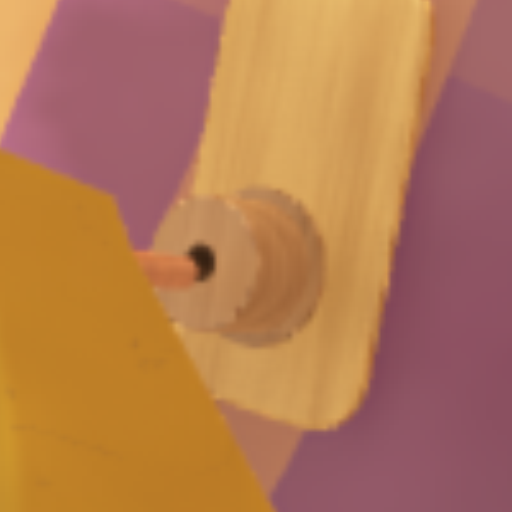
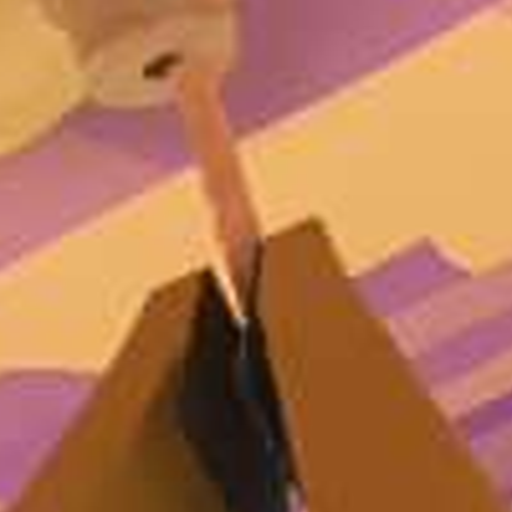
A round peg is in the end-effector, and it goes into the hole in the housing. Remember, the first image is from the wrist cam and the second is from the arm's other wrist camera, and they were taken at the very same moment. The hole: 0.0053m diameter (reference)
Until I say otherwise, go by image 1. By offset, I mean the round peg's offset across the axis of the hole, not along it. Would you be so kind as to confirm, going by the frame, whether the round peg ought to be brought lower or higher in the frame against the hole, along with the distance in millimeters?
Higher, 1.7 mm
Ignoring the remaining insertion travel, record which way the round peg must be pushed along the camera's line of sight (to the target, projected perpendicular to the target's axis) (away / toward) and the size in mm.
Toward, 2.2 mm
